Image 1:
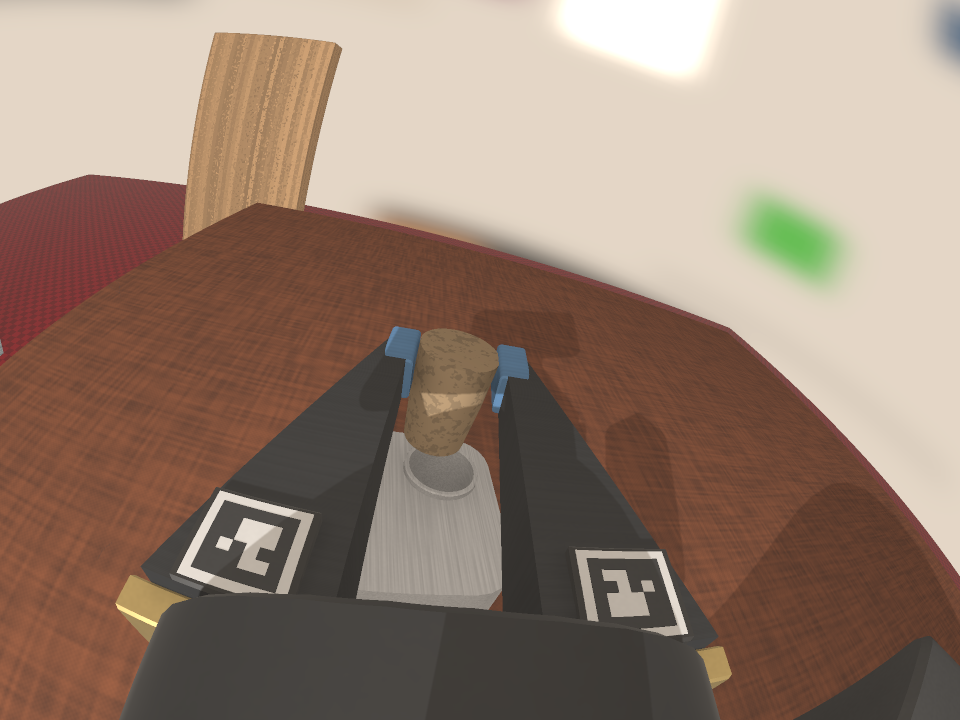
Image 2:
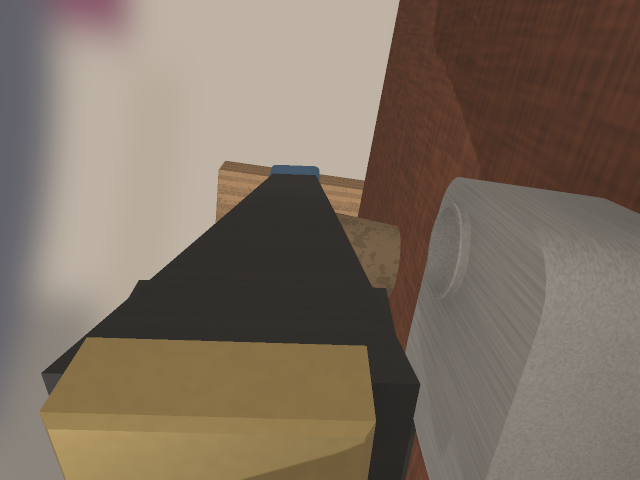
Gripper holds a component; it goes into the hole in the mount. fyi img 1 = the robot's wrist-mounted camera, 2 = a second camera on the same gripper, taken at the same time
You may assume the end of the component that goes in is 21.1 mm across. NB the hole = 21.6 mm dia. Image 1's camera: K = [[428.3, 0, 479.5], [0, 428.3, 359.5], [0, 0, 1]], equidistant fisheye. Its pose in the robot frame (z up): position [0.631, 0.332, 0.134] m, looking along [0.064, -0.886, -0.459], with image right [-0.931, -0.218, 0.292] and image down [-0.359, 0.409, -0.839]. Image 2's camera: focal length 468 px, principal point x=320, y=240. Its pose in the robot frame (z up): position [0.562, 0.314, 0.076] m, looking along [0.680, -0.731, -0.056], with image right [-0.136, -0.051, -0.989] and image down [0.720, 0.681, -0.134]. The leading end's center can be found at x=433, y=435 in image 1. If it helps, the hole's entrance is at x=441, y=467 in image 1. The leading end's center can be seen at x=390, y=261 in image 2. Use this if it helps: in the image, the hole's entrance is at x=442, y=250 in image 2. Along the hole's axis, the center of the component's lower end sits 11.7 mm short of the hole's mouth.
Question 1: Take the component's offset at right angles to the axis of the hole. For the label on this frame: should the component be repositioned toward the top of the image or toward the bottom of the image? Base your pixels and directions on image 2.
Top
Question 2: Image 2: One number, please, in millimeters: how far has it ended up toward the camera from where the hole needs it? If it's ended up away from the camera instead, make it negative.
-3.2 mm
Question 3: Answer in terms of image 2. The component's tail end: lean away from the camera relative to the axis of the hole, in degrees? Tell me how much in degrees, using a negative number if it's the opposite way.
0
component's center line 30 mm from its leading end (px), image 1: x=459, y=352
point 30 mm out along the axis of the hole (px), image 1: x=467, y=393
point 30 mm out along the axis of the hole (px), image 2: x=323, y=234
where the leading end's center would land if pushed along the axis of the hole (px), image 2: x=435, y=267
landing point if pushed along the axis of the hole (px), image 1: x=425, y=462
